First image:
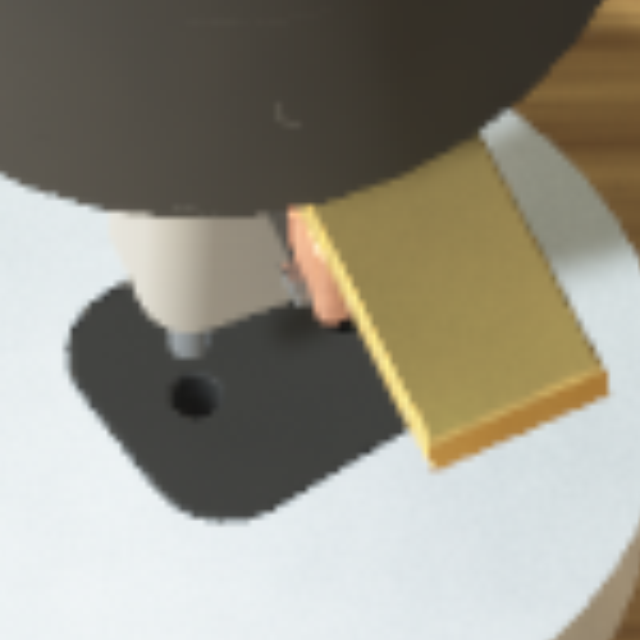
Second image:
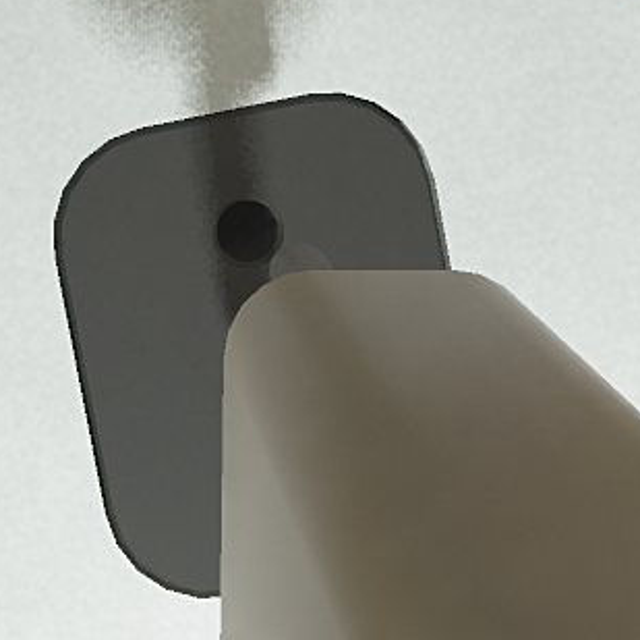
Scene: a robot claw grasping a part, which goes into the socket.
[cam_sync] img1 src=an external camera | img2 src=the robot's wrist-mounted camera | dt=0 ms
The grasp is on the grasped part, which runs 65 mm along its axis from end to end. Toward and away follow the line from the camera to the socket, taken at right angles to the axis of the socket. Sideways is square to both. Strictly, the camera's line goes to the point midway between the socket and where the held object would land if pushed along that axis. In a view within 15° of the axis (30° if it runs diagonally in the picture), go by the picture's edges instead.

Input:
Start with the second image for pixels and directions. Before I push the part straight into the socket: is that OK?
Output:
Not yet. Roll the part 11.6° counterclockwise, as seen from its back end. Then push it straight in.
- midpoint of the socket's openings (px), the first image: [270, 351]
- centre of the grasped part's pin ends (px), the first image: [272, 314]
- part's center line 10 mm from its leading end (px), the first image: [276, 264]
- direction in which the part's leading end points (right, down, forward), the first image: [0.02, 0.55, 0.84]
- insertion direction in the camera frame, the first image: [0.02, 0.55, 0.84]
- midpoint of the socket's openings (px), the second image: [269, 346]
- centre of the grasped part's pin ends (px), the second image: [294, 395]
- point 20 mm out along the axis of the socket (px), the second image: [343, 490]
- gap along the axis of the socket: 7.8 mm
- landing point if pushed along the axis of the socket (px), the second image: [269, 346]
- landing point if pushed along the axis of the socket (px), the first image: [270, 352]
